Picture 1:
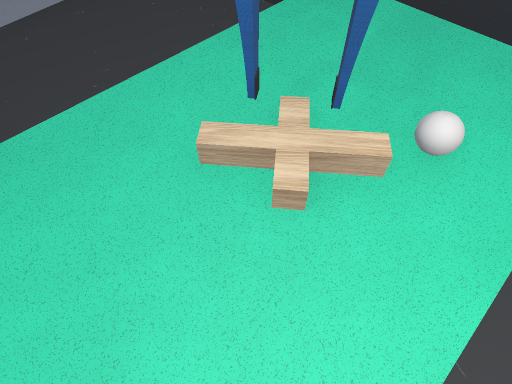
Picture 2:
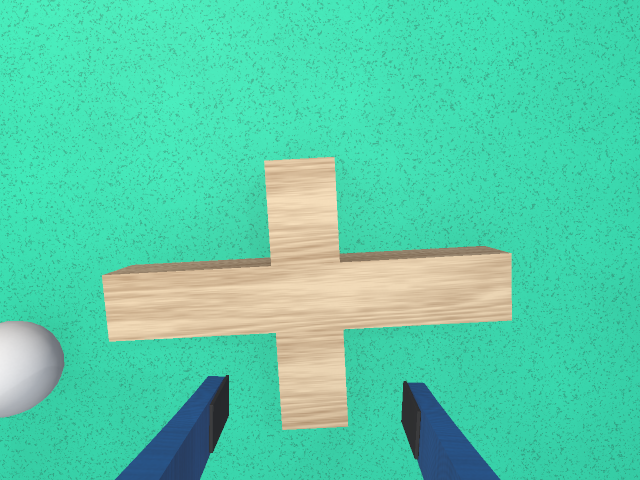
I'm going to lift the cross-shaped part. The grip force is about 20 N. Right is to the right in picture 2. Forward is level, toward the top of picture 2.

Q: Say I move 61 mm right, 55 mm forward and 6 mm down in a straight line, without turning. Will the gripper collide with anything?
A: No.
